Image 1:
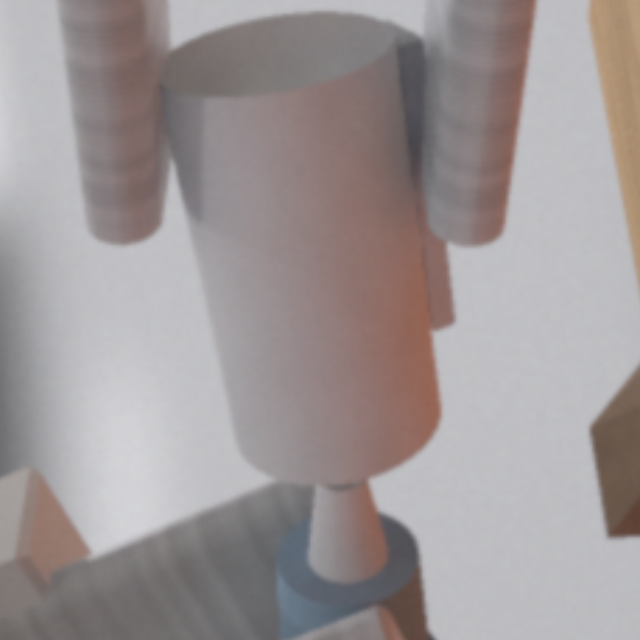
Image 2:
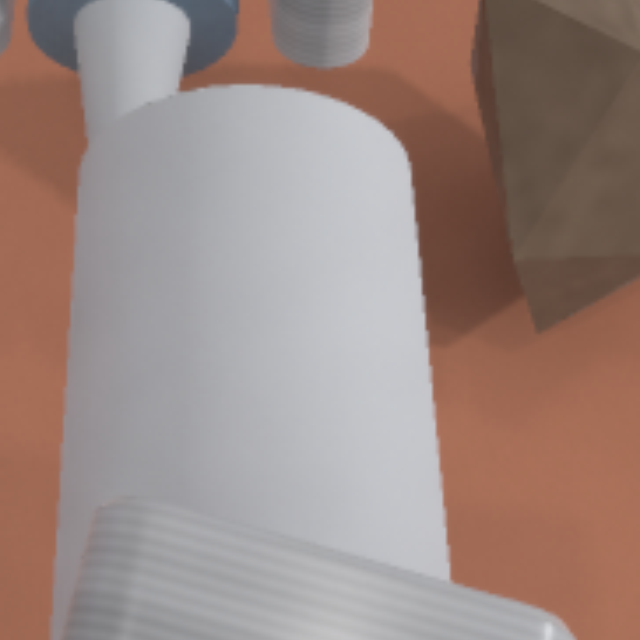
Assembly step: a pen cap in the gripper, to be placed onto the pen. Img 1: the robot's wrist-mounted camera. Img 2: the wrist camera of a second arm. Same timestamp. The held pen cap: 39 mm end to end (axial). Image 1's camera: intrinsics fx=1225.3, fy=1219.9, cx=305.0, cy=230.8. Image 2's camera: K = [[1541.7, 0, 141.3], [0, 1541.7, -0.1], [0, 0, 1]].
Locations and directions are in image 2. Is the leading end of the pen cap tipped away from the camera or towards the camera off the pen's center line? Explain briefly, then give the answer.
If it were straight, the pen cap would be seen about 62° from end-on
It's seen about 57° from end-on
Its back end leans 62 - 57 = 5° towards the camera, so its leading end points away from the camera
So: away
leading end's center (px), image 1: (337, 420)
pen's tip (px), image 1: (341, 475)
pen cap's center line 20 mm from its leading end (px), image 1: (307, 243)
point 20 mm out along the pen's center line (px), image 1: (327, 290)
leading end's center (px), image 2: (243, 178)
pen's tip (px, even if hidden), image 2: (126, 157)
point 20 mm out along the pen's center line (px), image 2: (112, 477)
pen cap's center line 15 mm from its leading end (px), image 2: (247, 405)
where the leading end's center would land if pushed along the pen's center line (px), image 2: (243, 165)
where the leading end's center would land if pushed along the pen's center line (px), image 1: (338, 428)
